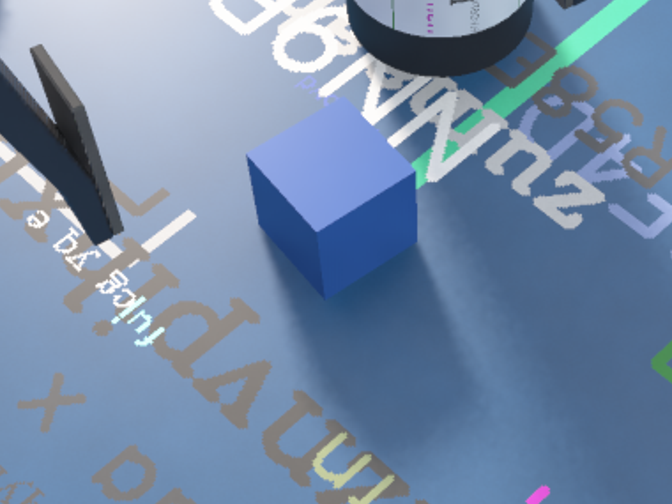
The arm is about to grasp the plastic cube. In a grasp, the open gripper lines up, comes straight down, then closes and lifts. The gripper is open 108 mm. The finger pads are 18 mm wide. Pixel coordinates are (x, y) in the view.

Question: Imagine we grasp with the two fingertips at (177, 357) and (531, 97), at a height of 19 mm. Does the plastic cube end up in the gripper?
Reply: Yes
